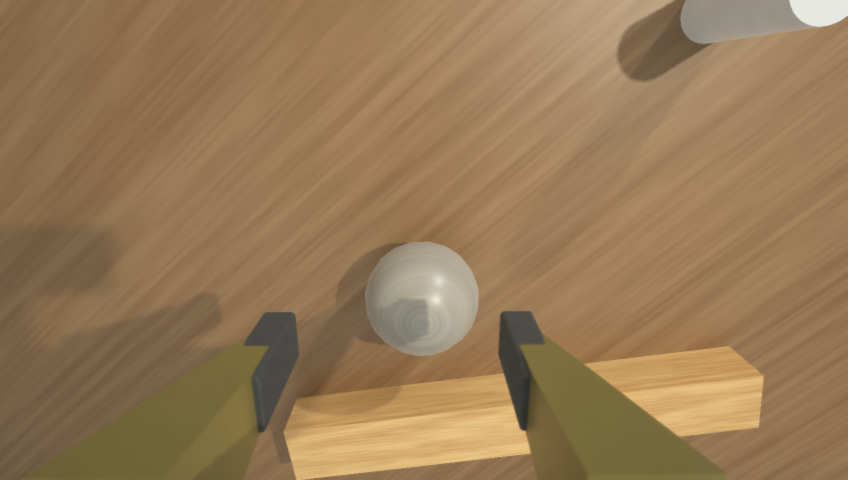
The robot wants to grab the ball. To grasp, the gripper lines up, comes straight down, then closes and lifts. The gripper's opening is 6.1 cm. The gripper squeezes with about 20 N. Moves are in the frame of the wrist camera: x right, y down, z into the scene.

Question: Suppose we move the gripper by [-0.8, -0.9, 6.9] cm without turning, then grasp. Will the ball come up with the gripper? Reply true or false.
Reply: false

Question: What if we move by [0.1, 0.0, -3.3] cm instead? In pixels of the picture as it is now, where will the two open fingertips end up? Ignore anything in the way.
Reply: [264, 363] and [526, 362]

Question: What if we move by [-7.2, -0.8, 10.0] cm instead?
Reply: [208, 281] and [327, 280]

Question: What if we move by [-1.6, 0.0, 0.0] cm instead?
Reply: [246, 334] and [447, 333]

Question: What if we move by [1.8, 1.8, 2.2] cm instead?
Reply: [366, 372] and [540, 371]

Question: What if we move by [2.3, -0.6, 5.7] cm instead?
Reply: [388, 292] and [532, 292]

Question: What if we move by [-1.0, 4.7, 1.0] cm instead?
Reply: [276, 473] and [464, 472]

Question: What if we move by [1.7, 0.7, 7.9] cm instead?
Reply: [379, 316] and [509, 316]

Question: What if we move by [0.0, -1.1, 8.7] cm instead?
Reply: [345, 277] and [470, 277]
